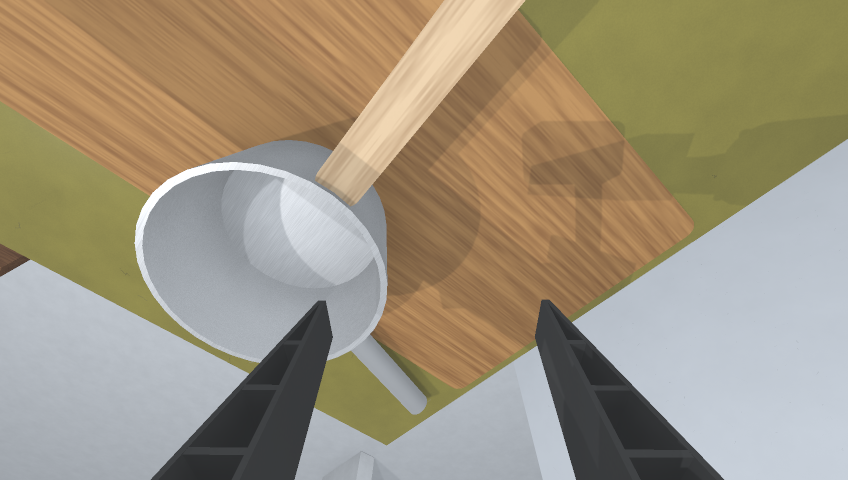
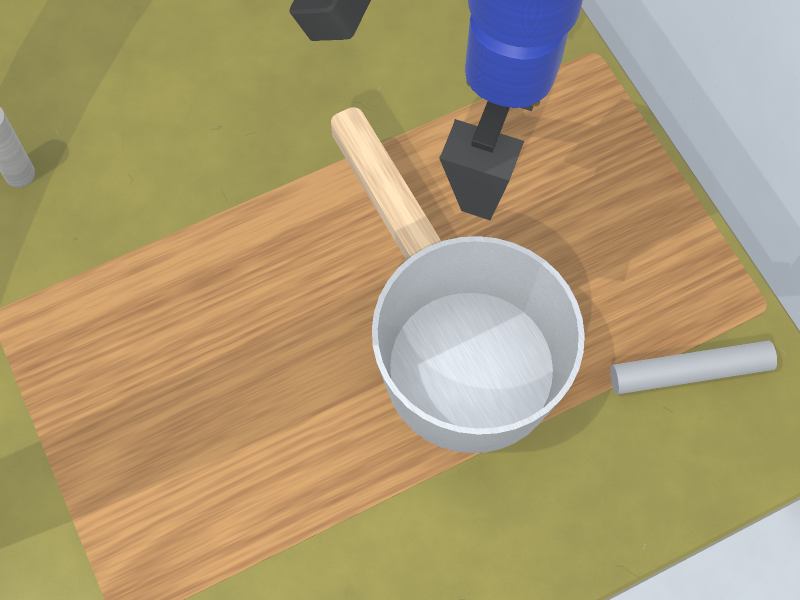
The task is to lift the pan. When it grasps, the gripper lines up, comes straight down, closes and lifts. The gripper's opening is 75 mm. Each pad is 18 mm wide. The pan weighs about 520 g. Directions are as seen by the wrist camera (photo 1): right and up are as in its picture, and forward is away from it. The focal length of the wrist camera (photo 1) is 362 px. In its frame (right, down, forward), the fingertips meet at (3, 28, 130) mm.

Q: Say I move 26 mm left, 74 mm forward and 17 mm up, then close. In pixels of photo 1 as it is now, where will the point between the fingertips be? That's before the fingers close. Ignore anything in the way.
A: (383, 259)

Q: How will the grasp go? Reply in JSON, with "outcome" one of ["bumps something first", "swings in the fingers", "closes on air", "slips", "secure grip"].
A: {"outcome": "secure grip"}

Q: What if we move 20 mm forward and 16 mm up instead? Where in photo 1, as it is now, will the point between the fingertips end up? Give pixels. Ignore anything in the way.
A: (431, 270)

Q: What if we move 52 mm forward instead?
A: (430, 296)
